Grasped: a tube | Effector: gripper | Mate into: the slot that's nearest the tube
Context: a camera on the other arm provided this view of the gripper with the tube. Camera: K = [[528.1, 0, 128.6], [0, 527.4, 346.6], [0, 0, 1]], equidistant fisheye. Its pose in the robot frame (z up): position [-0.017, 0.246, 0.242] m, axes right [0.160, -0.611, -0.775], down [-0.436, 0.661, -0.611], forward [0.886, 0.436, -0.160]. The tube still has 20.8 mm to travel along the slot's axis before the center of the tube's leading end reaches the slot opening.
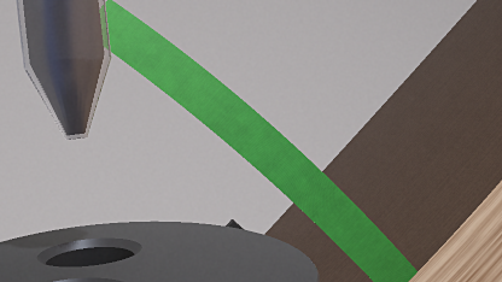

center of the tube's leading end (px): (76, 138)
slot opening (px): (89, 251)
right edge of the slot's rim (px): (133, 246)
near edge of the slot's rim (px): (90, 263)
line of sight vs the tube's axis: 89°
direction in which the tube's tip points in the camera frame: [0.10, 0.91, 0.41]
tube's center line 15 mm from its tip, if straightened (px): (69, 59)
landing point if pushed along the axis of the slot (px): (87, 245)
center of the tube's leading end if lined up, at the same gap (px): (78, 139)
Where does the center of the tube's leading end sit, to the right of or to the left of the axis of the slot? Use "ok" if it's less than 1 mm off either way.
ok
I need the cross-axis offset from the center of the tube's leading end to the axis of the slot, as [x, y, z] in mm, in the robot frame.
[-4.4, -1.0, -1.1]
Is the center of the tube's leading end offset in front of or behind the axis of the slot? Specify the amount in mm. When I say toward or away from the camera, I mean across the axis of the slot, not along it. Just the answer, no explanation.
4.6 mm behind
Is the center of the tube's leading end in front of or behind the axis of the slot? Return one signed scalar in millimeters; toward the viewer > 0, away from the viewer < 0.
-4.6
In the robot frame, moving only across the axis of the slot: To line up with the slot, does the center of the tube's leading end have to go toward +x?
no
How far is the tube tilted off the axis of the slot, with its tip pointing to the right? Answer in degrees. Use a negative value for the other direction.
1
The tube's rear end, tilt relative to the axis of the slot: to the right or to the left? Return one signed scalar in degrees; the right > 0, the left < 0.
-1
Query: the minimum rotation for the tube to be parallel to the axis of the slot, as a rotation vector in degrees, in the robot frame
[2, -1, -1]
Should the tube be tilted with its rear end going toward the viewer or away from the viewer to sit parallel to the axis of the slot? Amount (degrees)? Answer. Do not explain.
1° toward
